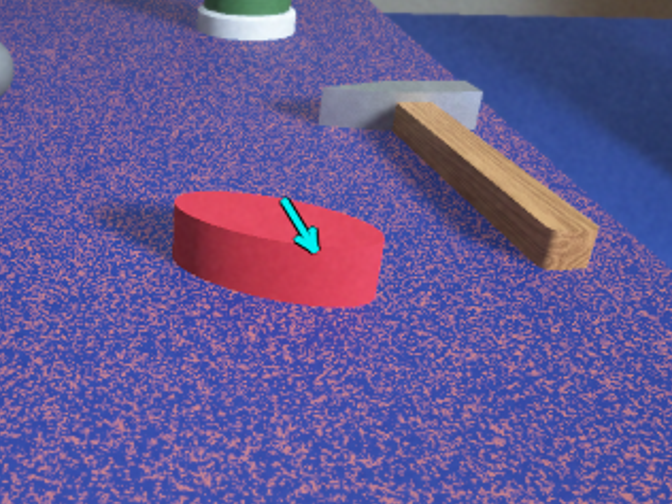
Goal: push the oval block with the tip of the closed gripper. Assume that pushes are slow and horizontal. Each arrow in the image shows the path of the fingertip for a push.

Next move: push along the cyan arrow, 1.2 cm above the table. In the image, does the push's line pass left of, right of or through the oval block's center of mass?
Right of it

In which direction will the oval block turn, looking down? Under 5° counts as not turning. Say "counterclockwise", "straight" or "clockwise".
clockwise
